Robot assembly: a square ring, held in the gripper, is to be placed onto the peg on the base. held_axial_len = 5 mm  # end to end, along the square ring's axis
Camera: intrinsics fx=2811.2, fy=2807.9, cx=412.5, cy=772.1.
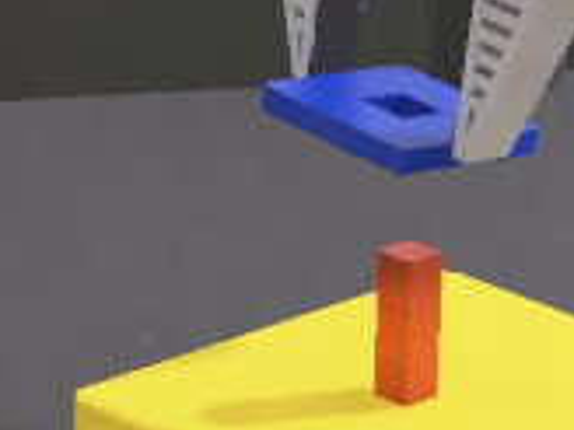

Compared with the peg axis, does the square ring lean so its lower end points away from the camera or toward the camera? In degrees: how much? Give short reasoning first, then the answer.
If it were straight, the square ring would be seen about 72° from end-on
It's seen about 73° from end-on
Its top leans 73 - 72 = 1° away from the camera, so its lower end points toward the camera
Final answer: toward, 1°

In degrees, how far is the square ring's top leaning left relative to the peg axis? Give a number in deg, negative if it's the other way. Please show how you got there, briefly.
Lower end at (398, 131)
10 mm back along its center line: (406, 81)
If it were straight, that would be at (399, 80)
The difference has a component of 6.9 px right
At about 5.26 px/mm, that's 6.9 / 5.26 = 1.3 mm
Its top leans asin(1.3 / 10) = 7° that way, so its lower end points left
Final answer: -7

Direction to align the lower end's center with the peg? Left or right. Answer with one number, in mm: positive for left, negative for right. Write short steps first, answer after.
Lower end at (398, 131), peg at (410, 251)
Gap along the axis ≈ 25.5 mm
Pushed straight on, it lands at (393, 258)
Its miss has a component of 16.4 px left
Scale that way ≈ 5.07 px/mm
Offset = 16.4 / 5.07 = 3.2 mm
Final answer: -3.2

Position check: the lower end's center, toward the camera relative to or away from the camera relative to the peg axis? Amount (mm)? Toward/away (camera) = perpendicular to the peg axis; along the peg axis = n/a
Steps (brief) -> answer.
Lower end at (398, 131), peg at (410, 251)
Gap along the axis ≈ 25.5 mm
Pushed straight on, it lands at (393, 258)
Its miss has a component of 8.0 px toward the camera
Scale that way ≈ 1.76 px/mm
Offset = 8.0 / 1.76 = 4.5 mm
Final answer: toward, 4.5 mm

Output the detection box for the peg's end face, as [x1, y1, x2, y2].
[377, 239, 443, 262]

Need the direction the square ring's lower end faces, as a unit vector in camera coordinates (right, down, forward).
[-0.16, 0.85, 0.50]

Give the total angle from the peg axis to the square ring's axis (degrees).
7°
